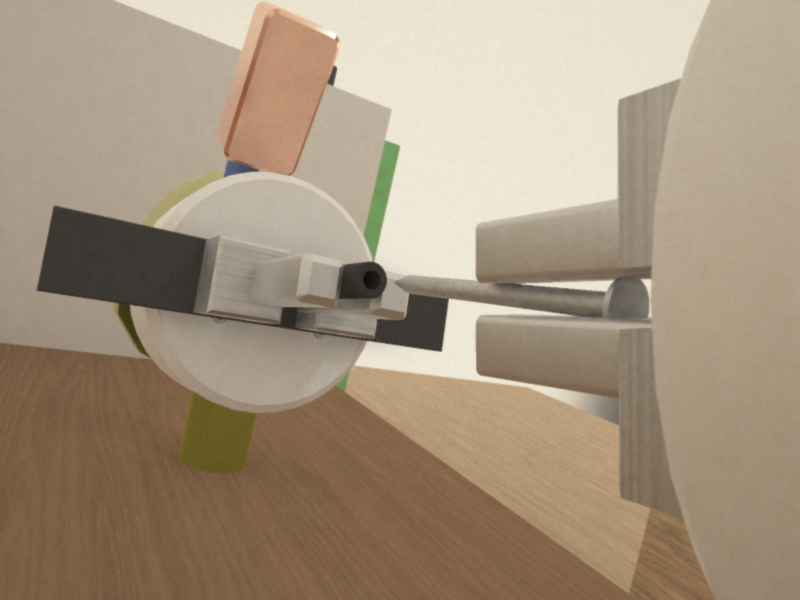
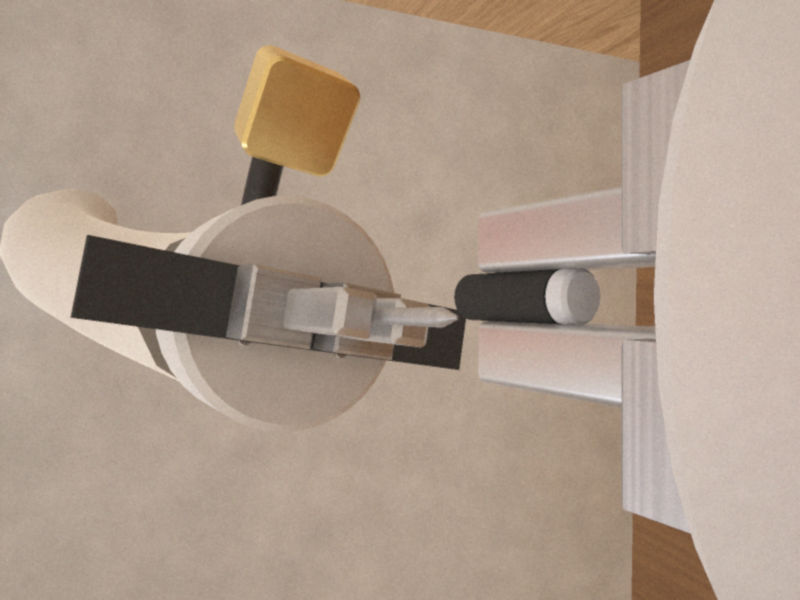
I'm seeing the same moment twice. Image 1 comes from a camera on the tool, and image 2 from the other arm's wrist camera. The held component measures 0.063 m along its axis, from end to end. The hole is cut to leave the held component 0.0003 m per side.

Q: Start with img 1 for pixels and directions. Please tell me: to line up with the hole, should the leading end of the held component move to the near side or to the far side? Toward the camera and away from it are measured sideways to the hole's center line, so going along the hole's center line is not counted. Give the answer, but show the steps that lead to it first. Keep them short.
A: Img 1: leading end at [395, 282], hole at [371, 279]
Img 2: leading end at [457, 317], hole at [471, 297]
Let g be the gap along the axis, d the offset away from img 1's camera, and s the offset downward in img 1
s ≈ 1.0 mm
In img 1 it looks 5.5 mm out along the axis: 0.5 g + 0.87 d - 0.01 s = 5.5
In img 2 it looks 4.0 mm across the axis (down is positive): 0.97 d + 0.24 s = 4.0
Solving: g = 4.3 mm, d = 3.9 mm
So: Near side
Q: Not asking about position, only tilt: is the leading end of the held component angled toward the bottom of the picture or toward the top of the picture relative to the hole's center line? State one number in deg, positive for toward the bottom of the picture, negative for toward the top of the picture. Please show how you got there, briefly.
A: Leading end at [395, 282]
50 mm back along its center line: [559, 300]
If it were straight, that would be at [560, 273]
The difference has a component of 27.4 px toward the bottom of the picture
At about 6.21 px/mm, that's 27.4 / 6.21 = 4.4 mm
Its back end leans asin(4.4 / 50) = 5° that way, so its leading end points toward the top of the picture
So: -5
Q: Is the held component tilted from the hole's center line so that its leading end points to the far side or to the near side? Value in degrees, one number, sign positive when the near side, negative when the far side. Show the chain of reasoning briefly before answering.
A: Leading end at [395, 282]
50 mm back along its center line: [559, 300]
If it were straight, that would be at [560, 273]
The difference has a component of 1.5 px to the near side
At about 4.33 px/mm, that's 1.5 / 4.33 = 0.3 mm
Its back end leans asin(0.3 / 50) = 0° that way
So: 0
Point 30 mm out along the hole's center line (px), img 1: [449, 274]
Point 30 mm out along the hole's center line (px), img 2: [389, 297]
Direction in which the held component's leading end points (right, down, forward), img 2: [0.45, -0.02, -0.89]
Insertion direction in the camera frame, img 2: [0.53, 0.00, -0.85]
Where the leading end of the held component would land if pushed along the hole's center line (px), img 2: [471, 318]
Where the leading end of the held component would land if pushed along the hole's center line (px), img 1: [386, 283]
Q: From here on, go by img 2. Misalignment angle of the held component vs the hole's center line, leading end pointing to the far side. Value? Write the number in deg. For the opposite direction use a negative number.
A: -5
